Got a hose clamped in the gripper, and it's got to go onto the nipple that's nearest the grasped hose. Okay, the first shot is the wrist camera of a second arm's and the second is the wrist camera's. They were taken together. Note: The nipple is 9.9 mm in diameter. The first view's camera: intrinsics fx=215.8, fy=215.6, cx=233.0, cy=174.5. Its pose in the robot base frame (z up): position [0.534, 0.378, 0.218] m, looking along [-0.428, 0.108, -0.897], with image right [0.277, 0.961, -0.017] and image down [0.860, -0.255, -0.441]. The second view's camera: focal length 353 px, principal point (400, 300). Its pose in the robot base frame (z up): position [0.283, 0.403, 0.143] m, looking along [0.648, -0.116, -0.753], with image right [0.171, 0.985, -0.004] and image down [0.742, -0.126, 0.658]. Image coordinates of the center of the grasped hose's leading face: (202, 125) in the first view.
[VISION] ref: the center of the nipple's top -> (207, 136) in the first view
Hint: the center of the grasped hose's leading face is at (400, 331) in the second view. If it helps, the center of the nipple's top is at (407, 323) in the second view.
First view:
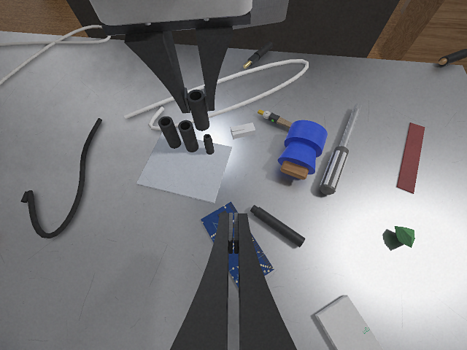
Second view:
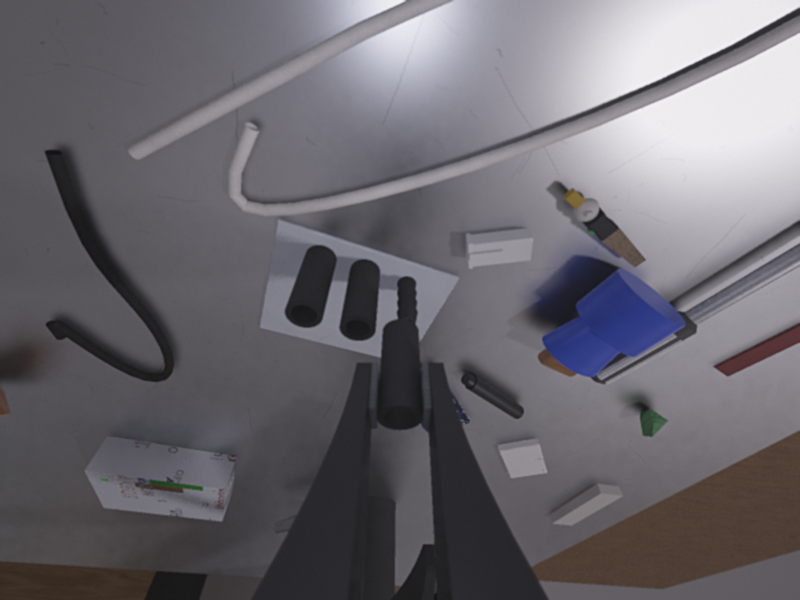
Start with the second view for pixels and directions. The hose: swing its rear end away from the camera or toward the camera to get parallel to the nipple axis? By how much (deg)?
0°

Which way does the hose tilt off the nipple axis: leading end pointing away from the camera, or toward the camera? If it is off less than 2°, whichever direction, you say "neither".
neither

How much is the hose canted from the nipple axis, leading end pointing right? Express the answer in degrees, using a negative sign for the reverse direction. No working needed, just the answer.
0

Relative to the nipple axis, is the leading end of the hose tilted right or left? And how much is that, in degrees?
0°

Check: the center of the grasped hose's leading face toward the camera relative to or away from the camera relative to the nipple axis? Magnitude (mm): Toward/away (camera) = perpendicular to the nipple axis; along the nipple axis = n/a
Toward, 6 mm

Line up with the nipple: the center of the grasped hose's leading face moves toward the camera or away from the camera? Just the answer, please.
Away
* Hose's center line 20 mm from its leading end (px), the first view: (199, 111)
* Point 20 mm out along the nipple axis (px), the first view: (204, 124)
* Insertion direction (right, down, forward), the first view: [0.02, 0.44, 0.90]
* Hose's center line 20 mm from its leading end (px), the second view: (400, 370)
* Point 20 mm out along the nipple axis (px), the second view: (407, 358)
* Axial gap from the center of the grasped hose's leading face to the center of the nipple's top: 11 mm
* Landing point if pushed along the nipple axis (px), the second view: (400, 312)
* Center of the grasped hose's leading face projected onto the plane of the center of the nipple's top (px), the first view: (204, 132)
